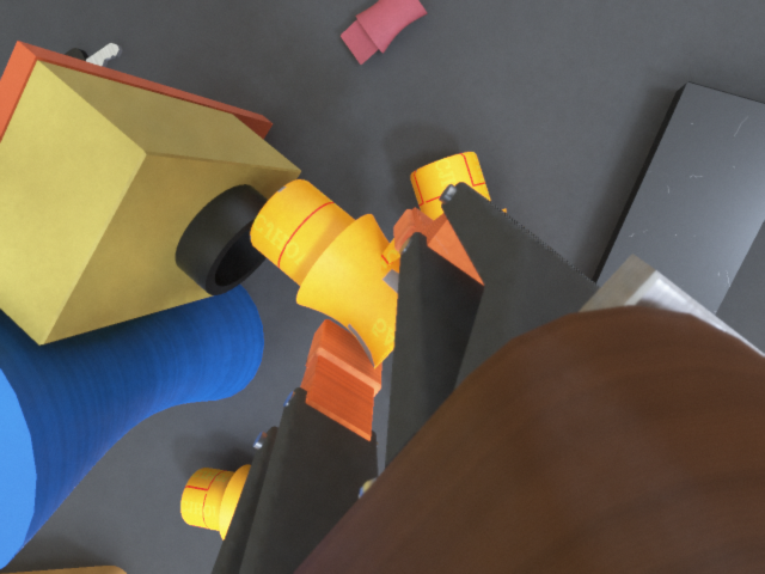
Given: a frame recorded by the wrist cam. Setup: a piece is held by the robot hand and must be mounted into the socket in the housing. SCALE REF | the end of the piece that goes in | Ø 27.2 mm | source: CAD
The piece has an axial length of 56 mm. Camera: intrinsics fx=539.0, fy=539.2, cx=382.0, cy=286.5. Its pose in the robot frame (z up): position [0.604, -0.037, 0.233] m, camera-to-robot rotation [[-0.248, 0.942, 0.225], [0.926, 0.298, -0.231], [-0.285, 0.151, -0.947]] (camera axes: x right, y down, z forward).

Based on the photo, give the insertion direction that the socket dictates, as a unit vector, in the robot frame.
[-0.38, -0.93, 0.00]
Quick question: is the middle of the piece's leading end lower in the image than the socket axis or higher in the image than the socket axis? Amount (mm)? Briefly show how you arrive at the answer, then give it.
Tip at [279, 212], socket at [247, 253]
Gap along the axis ≈ 3.4 mm
Pushed straight in, it lands at [271, 205]
Its miss has a component of 51.8 px up in the image
Scale that way ≈ 3.01 px/mm
Offset = 51.8 / 3.01 = 17.2 mm
Answer: Higher, 17.2 mm
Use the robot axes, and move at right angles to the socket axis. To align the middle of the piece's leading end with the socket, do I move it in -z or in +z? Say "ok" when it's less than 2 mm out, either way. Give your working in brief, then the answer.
Move down in the image ≈ 17.2 mm, along [0.86, -0.35, 0.36]
Move away from the camera ≈ 12.0 mm, along [0.34, -0.14, -0.93]
z: 17.2 × 0.36 + 12.0 × -0.93 = -5.0 mm
Answer: -z
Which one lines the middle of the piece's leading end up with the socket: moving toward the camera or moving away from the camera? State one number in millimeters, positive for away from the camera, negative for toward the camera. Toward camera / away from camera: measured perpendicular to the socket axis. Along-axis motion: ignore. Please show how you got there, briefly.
Tip at [279, 212], socket at [247, 253]
Gap along the axis ≈ 3.4 mm
Pushed straight in, it lands at [271, 205]
Its miss has a component of 13.3 px toward the camera
Scale that way ≈ 1.11 px/mm
Offset = 13.3 / 1.11 = 12.0 mm
Answer: +12.0
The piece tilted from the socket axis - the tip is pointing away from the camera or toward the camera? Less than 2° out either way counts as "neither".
neither
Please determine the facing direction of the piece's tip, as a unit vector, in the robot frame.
[-0.38, -0.93, 0.00]
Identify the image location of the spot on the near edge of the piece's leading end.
[268, 200]
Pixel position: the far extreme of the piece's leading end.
[288, 222]
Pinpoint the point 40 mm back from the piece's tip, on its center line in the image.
[373, 290]
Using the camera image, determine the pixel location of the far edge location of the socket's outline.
[259, 261]
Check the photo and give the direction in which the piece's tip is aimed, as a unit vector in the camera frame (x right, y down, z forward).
[-0.76, -0.63, 0.13]
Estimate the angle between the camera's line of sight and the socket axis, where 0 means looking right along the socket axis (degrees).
70°
